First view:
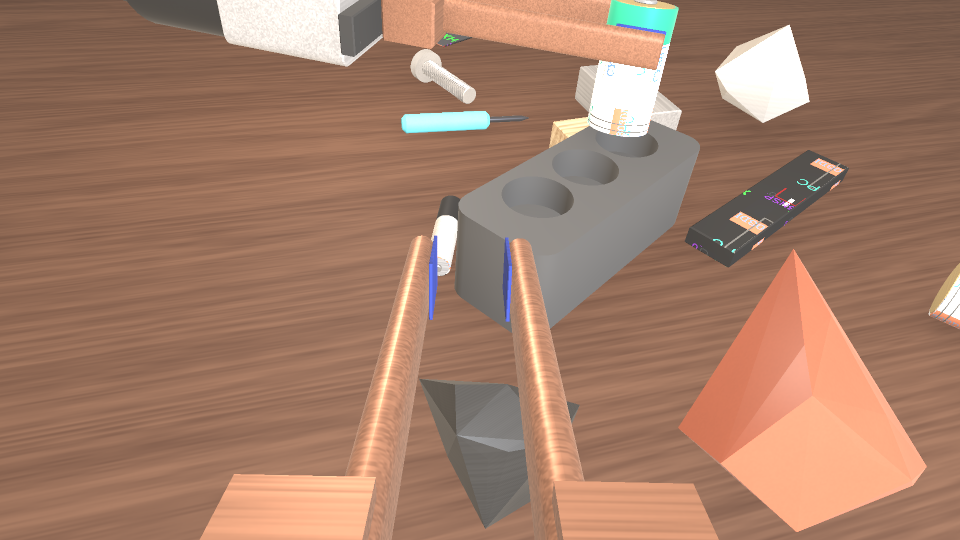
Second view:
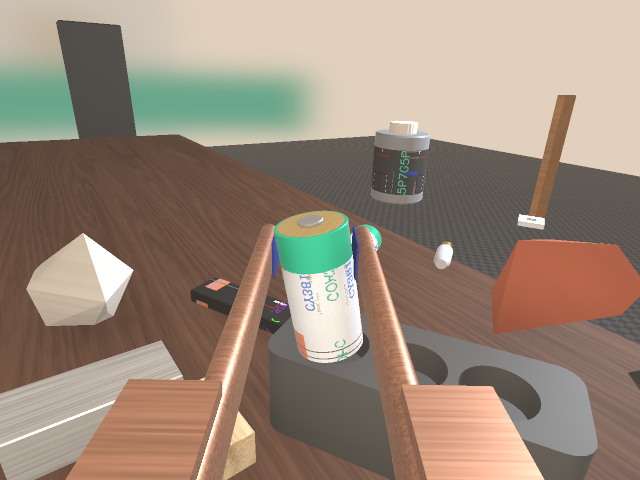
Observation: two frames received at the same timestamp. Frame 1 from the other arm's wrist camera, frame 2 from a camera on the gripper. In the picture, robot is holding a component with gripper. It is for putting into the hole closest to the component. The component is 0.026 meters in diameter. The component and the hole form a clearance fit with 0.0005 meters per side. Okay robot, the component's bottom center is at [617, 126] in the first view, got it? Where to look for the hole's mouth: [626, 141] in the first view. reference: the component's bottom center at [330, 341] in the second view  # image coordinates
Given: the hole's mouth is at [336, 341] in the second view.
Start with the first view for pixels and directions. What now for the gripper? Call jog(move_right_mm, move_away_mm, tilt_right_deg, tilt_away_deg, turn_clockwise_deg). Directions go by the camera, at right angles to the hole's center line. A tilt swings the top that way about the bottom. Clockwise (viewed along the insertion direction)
jog(5.4, -3.0, 0, -10, 0)
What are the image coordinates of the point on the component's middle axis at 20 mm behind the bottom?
[627, 80]
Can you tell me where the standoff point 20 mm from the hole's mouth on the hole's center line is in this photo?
[637, 97]
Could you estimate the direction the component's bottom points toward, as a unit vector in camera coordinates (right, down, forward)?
[-0.10, 0.85, 0.52]
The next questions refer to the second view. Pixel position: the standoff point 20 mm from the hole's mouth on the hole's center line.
[338, 299]
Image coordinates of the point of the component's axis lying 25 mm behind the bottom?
[321, 286]
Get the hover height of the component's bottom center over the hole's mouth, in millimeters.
4
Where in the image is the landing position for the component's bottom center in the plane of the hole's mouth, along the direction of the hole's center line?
[329, 349]
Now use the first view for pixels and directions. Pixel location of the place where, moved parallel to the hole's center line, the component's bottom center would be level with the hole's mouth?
[615, 135]
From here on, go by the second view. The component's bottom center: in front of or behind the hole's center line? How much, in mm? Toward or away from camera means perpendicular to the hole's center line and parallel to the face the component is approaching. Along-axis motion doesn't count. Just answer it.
6 mm in front
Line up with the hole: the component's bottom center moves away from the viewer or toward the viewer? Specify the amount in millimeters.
6 mm away
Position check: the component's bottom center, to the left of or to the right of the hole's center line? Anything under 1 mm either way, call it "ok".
left
